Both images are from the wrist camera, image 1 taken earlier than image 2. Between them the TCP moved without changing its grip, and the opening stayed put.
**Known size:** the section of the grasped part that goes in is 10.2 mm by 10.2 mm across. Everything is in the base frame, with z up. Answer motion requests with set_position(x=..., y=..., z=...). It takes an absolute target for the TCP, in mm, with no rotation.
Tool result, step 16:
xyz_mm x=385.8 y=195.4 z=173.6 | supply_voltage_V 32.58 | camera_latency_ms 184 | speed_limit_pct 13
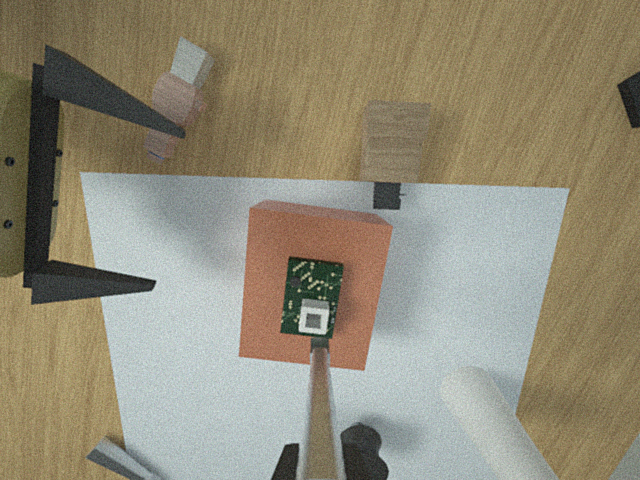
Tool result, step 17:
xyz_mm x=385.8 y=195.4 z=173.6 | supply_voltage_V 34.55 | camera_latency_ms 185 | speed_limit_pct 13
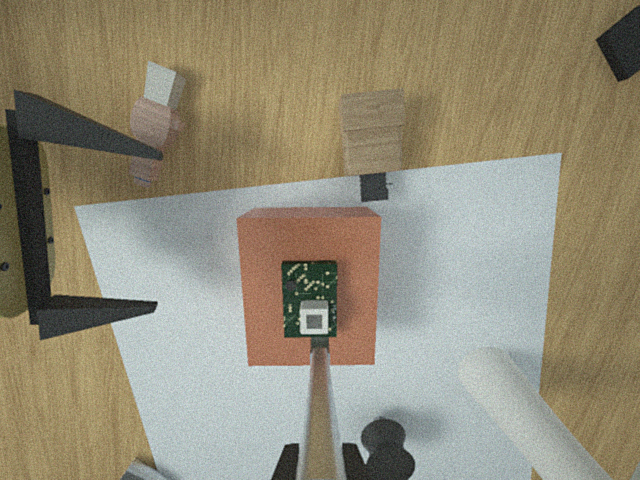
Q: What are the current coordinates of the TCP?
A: x=385.8 y=195.4 z=173.6

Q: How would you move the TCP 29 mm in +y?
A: set_position(x=385.8, y=224.4, z=173.6)

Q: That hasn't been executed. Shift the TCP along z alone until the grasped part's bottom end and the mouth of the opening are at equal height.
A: set_position(x=385.8, y=195.4, z=143.8)
